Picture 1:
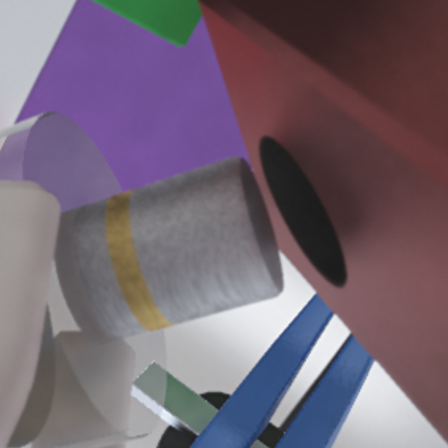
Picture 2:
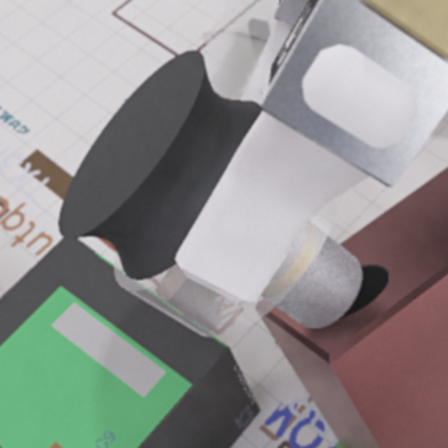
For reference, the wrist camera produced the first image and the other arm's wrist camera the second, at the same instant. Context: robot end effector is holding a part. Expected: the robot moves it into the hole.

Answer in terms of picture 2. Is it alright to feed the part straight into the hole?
No. Tilt the part's tail end 19.7 deg to the right and 10.0 deg away from the viewer, pivoting on its leading end. Shift the part 3.4 mm to the right and 3.6 mm away from the viewer. Then push it straight in.
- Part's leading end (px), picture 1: (262, 224)
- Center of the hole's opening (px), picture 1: (300, 212)
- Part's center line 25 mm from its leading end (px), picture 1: (83, 277)
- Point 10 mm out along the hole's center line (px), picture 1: (226, 250)
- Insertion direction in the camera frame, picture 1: [0.89, -0.45, 0.00]
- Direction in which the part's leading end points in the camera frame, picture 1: [0.90, -0.27, -0.34]
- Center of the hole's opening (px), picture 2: (348, 291)
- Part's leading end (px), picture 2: (330, 292)
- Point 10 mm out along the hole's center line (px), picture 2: (328, 255)
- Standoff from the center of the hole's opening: 3.7 mm
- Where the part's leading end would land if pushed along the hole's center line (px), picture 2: (338, 305)
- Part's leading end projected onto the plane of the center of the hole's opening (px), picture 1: (289, 211)
